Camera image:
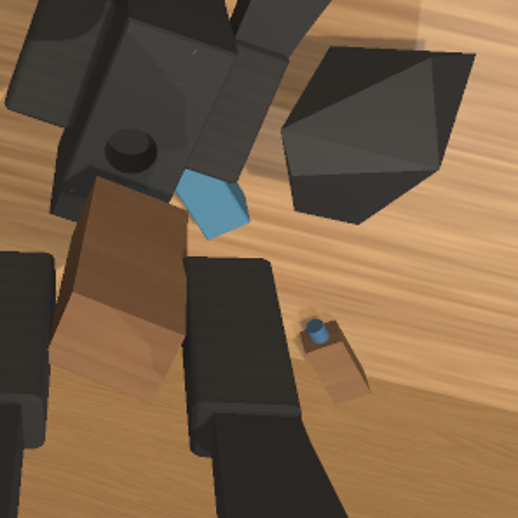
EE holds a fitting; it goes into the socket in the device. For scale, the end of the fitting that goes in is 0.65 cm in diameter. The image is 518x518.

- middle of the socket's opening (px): (130, 151)
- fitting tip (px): (131, 203)
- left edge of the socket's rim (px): (104, 151)
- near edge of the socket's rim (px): (130, 128)
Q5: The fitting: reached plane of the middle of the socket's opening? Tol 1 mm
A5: yes
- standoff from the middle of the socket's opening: 0.7 mm
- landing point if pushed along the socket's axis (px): (131, 200)
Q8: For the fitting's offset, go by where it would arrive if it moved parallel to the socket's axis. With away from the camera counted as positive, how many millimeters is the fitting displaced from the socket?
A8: 8.2 mm
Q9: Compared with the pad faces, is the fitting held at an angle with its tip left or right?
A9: right
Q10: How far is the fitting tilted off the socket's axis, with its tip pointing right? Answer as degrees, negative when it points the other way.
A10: 4
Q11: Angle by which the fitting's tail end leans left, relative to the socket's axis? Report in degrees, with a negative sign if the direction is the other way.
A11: 4
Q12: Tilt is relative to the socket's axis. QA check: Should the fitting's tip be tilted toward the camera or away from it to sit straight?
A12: The tip should be tilted 3° toward the camera.
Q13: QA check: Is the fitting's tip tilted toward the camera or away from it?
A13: The tip is tilted 3° away from the camera.
